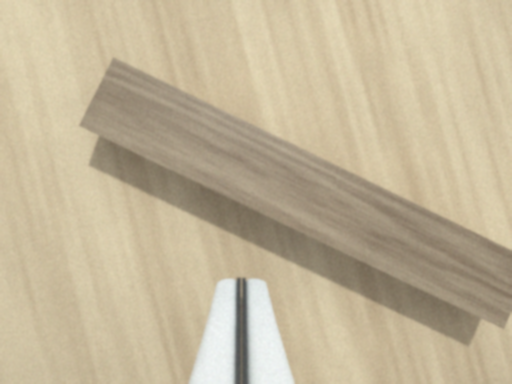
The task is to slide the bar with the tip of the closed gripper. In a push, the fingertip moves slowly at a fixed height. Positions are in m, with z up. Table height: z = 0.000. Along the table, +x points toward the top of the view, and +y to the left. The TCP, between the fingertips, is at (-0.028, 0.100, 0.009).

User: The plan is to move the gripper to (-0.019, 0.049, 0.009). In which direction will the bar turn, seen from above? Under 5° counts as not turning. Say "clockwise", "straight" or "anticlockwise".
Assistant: anticlockwise
